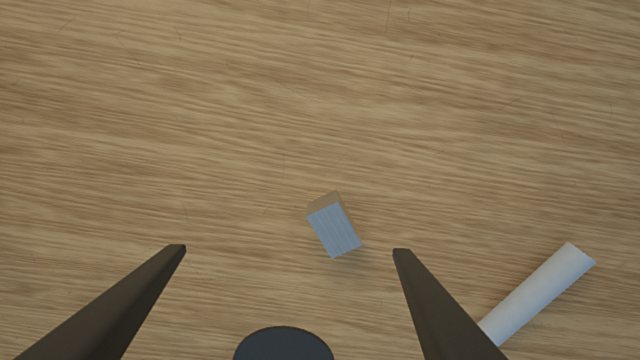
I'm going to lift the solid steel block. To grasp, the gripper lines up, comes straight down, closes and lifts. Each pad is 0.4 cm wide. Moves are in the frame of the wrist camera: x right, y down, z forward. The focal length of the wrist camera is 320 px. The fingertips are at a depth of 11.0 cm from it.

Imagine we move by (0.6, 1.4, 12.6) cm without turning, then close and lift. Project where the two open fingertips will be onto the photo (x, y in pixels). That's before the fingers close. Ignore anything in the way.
(265, 230) and (362, 232)

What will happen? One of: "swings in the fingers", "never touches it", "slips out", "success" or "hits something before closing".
success

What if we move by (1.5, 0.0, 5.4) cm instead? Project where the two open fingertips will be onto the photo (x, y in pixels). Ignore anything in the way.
(259, 225) and (398, 228)

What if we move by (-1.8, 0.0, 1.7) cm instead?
(157, 239) and (336, 242)
